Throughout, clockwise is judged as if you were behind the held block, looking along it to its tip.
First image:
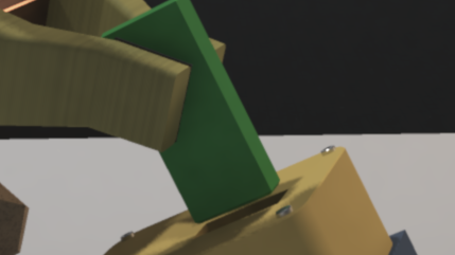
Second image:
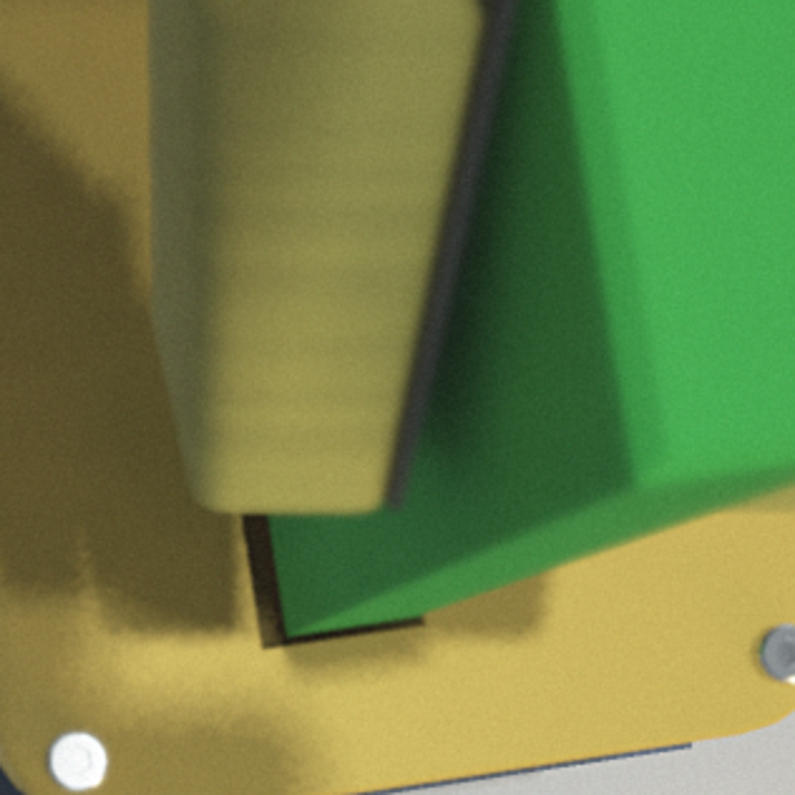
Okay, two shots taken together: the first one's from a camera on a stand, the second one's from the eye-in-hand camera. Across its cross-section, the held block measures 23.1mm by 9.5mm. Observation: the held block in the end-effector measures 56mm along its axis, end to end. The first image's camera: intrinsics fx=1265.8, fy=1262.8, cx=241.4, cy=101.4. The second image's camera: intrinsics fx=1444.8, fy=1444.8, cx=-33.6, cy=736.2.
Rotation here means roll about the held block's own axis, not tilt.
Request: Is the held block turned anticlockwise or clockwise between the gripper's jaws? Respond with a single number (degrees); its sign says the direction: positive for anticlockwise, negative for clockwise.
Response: 8.6
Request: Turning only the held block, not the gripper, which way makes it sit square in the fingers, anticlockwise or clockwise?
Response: clockwise
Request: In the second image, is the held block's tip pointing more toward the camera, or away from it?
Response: away
